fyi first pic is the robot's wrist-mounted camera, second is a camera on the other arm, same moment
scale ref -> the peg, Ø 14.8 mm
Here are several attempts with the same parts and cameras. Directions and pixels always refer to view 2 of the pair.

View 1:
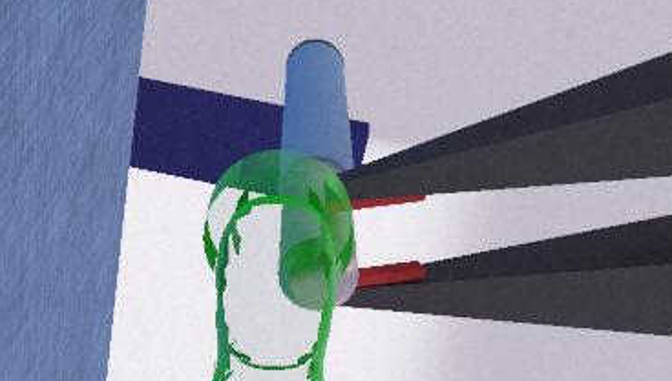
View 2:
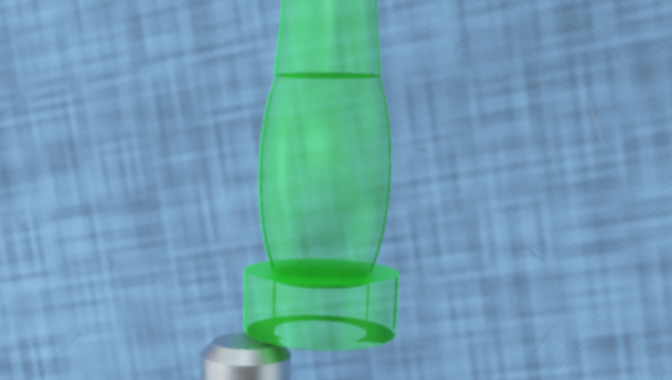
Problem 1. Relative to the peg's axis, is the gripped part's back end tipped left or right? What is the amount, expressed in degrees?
0°

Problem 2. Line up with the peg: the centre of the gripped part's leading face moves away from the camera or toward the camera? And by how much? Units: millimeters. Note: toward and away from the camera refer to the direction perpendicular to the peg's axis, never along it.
Toward, 7.1 mm
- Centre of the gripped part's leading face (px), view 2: (319, 331)
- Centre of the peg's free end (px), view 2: (246, 341)
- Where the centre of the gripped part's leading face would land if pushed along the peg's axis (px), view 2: (319, 332)
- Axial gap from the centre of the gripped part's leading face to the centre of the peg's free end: 0.2 mm

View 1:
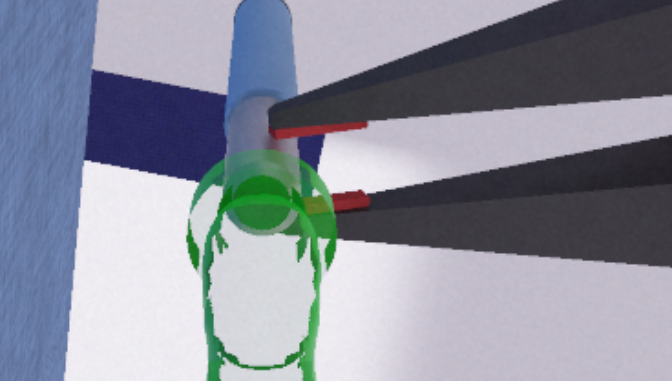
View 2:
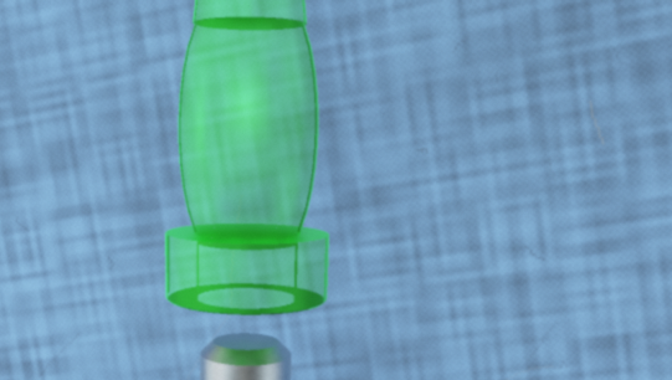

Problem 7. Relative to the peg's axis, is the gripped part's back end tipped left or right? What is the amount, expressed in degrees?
0°

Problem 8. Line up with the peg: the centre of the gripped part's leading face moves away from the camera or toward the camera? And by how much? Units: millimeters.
0.0 mm
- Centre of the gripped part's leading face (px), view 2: (246, 297)
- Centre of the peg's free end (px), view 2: (246, 341)
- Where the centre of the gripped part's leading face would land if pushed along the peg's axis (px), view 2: (246, 341)
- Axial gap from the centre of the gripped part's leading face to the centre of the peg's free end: 7.2 mm

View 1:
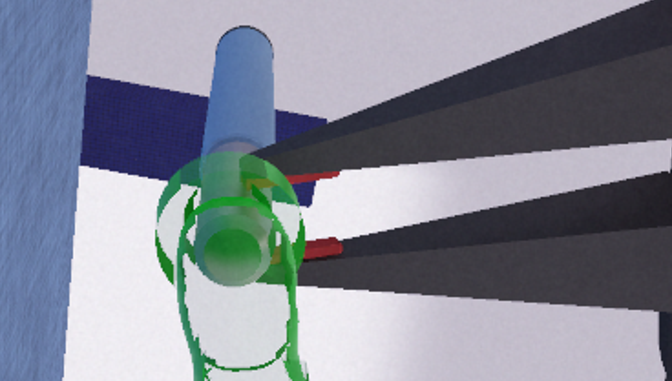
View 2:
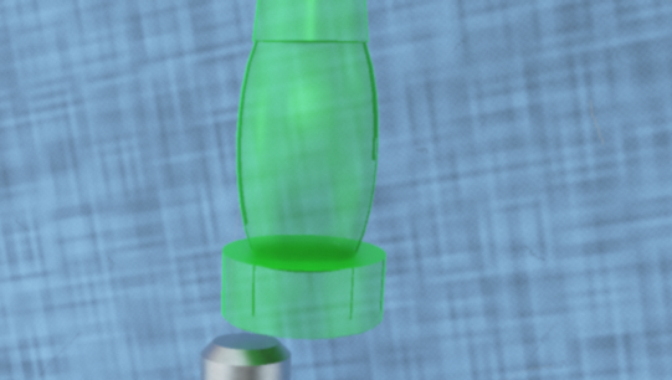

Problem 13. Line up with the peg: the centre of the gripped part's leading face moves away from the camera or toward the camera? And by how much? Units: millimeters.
Toward, 0.4 mm
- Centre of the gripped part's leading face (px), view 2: (301, 314)
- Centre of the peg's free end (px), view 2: (246, 341)
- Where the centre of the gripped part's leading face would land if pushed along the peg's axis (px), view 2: (301, 341)
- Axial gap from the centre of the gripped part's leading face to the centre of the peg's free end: 4.5 mm

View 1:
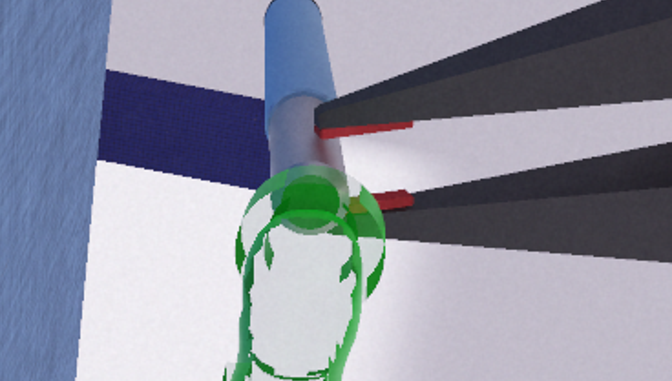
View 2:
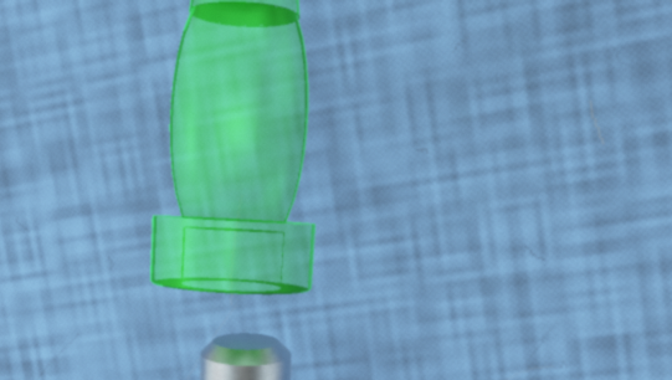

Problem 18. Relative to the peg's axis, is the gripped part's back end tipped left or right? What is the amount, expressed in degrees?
Right, 2°

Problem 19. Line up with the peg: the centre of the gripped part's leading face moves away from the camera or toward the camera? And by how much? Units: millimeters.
0.0 mm
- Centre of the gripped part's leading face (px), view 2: (231, 285)
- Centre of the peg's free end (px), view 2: (246, 341)
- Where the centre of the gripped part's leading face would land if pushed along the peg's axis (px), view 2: (230, 340)
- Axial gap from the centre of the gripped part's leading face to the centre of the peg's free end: 9.1 mm

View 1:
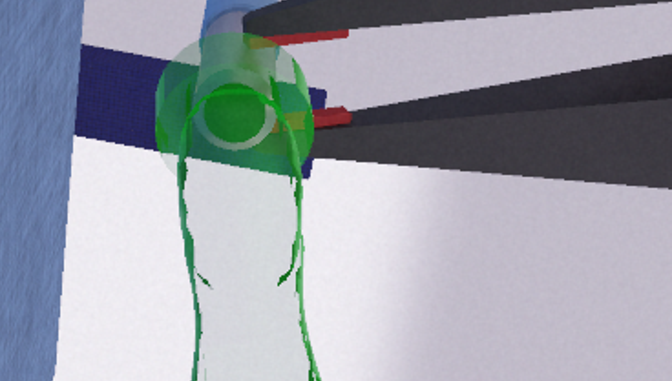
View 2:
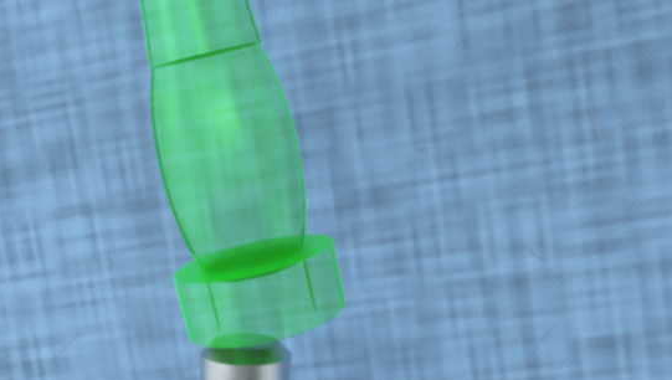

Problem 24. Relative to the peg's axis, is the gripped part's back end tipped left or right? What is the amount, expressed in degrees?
Left, 14°

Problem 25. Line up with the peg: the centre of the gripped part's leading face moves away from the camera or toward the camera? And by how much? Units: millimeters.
Toward, 0.1 mm
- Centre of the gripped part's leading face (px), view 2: (267, 319)
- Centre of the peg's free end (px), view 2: (246, 341)
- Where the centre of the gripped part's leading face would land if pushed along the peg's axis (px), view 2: (266, 341)
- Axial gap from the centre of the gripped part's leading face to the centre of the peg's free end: 3.6 mm
